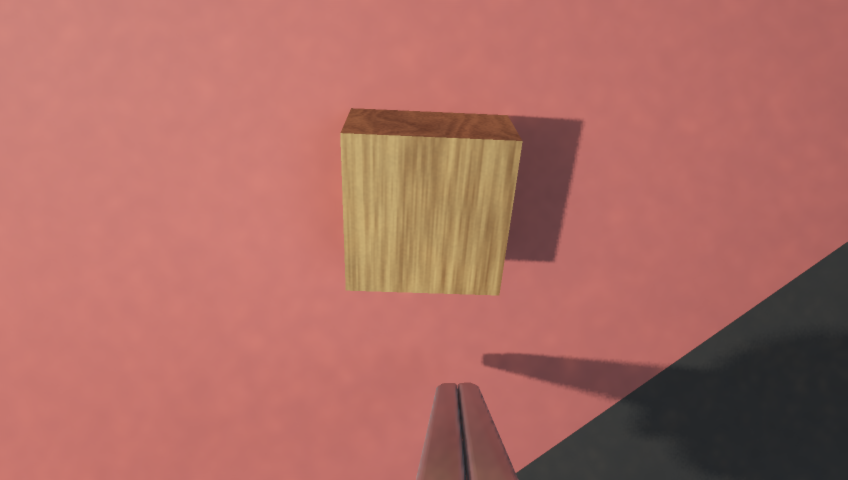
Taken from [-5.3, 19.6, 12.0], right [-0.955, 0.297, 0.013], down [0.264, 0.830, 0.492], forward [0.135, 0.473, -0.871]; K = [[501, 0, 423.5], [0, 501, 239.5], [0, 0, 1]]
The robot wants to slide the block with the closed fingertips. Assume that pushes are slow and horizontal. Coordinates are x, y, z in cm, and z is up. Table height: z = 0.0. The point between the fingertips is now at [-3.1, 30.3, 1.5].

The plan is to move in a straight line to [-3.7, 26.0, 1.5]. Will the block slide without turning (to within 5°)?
Yes.
